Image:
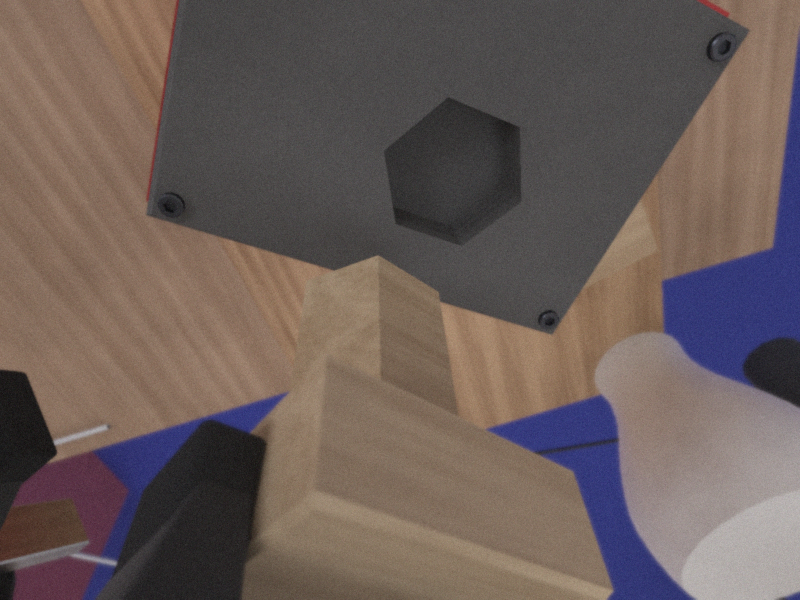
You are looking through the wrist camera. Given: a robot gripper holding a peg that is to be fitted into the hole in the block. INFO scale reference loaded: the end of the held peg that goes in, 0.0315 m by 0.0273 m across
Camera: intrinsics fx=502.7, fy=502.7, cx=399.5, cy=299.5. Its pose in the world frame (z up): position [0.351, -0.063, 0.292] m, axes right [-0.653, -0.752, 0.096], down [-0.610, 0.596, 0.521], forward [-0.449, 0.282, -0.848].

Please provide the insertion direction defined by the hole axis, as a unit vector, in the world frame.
[0.00, 0.00, -1.00]

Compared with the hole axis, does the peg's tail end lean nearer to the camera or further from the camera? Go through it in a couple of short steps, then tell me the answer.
Leading end at (369, 310)
50 mm back along its center line: (369, 544)
If it were straight, that would be at (386, 513)
The difference has a component of 30.9 px further from the camera
At about 4.62 px/mm, that's 30.9 / 4.62 = 6.7 mm
Its tail end leans asin(6.7 / 50) = 8° that way, so its leading end points nearer to the camera
Answer: further

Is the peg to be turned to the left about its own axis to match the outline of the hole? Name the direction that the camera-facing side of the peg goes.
yes

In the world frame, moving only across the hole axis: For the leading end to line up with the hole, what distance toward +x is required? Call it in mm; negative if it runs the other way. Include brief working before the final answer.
Move to the right ≈ 26.9 mm, along [-0.43, -0.90, 0.00]
Move further from the camera ≈ -15.0 mm, along [-0.90, 0.43, 0.00]
x: 26.9 × -0.43 + -15.0 × -0.9 = 1.9 mm
Answer: 1.9

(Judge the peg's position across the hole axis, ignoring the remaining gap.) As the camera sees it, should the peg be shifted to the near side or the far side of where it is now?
the near side

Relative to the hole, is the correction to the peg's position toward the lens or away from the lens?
Toward the lens

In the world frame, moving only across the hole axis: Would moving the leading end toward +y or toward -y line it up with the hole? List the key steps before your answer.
Move to the right ≈ 26.9 mm, along [-0.43, -0.90, 0.00]
Move further from the camera ≈ -15.0 mm, along [-0.90, 0.43, 0.00]
y: 26.9 × -0.9 + -15.0 × 0.43 = -30.7 mm
Answer: -y

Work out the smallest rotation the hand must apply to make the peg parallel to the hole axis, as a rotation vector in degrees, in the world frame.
[8, 5, 0]

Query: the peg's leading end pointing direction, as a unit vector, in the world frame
[0.08, -0.14, -0.99]

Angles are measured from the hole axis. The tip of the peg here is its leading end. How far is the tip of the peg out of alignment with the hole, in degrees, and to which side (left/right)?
5 degrees, right

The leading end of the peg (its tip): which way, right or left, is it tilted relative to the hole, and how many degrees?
Right, 5°

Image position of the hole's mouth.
(455, 177)

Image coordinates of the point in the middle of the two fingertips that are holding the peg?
(373, 520)

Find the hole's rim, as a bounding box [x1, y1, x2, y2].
[385, 101, 521, 243]

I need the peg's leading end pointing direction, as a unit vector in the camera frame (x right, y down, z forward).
[-0.05, -0.65, 0.76]

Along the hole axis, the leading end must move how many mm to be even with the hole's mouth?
22.8 mm

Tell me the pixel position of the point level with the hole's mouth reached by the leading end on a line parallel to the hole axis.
(365, 262)
